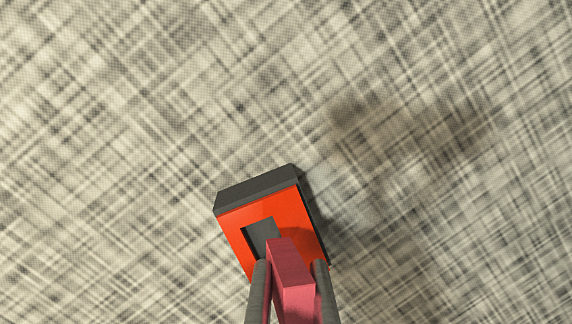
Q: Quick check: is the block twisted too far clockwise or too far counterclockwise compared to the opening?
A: clockwise
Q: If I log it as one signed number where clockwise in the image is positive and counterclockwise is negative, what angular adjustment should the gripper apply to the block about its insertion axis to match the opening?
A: -21.7°
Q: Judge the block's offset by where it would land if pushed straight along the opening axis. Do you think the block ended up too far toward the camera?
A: Yes
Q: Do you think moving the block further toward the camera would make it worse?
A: Yes
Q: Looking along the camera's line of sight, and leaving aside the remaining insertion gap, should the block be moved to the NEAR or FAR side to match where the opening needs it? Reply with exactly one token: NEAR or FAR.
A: FAR
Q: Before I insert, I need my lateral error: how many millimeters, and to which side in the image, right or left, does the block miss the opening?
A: 5.8 mm, right
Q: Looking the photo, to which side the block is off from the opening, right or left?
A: Right
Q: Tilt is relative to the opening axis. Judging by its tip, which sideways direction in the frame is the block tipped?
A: Left
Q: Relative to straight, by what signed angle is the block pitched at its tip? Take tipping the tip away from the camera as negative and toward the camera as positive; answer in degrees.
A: -6.8°
